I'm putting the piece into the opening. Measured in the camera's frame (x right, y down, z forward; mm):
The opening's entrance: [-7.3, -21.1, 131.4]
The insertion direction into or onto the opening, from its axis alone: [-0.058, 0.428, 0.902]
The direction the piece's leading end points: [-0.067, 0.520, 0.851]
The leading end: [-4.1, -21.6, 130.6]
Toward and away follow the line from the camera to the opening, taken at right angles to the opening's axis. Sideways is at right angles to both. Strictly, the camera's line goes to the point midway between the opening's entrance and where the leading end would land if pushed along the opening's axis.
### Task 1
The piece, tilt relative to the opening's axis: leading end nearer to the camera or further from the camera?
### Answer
nearer
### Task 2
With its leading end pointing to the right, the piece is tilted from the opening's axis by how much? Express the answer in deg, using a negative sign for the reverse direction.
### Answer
0
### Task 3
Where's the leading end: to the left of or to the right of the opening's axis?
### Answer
right
